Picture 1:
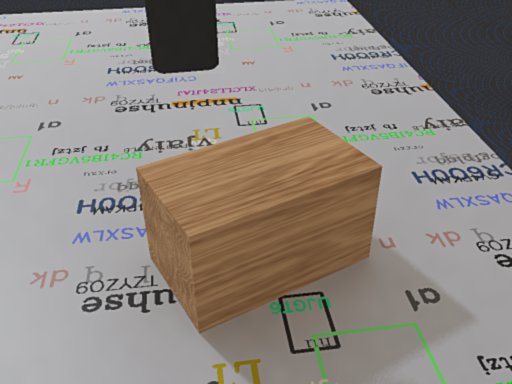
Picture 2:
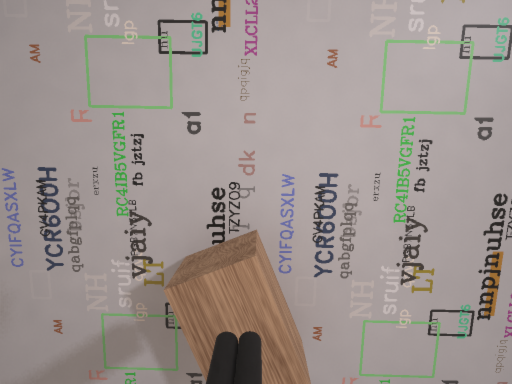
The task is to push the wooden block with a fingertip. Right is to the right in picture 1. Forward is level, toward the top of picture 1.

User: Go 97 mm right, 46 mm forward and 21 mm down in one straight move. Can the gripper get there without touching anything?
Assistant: Yes
